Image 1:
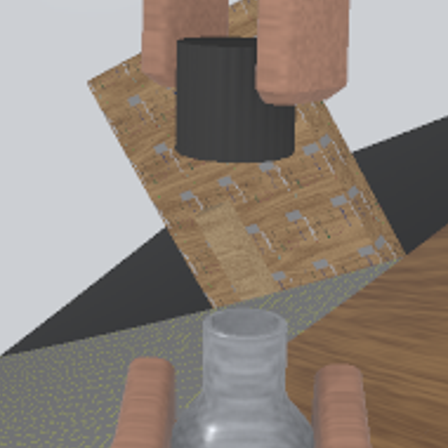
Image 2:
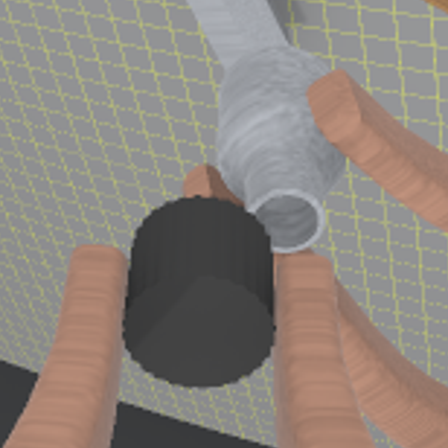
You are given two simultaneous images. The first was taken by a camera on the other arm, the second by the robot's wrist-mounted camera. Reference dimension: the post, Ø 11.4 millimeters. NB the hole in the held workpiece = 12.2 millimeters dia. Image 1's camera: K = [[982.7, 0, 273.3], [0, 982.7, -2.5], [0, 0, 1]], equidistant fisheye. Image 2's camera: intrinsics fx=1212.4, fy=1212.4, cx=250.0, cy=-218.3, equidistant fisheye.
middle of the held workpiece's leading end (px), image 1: (234, 150)
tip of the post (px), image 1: (245, 322)
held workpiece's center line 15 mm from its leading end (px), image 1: (237, 48)
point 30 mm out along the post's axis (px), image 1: (250, 104)
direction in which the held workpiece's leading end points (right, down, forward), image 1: [-0.03, 1.00, 0.04]
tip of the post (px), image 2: (285, 222)
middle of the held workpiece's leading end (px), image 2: (202, 252)
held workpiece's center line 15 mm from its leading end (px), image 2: (198, 328)
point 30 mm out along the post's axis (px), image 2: (294, 359)
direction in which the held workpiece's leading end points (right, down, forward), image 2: [-0.01, -0.25, 0.97]
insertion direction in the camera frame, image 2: [-0.01, -0.25, 0.97]
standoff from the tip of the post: 20.9 mm
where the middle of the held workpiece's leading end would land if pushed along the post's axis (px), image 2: (206, 164)
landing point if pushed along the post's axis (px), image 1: (232, 286)
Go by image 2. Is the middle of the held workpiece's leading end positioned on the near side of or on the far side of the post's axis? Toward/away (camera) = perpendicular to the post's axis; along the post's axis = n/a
near side
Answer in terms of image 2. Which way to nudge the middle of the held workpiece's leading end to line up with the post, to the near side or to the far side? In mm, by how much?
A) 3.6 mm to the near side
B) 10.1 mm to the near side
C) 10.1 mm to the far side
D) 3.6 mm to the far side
C
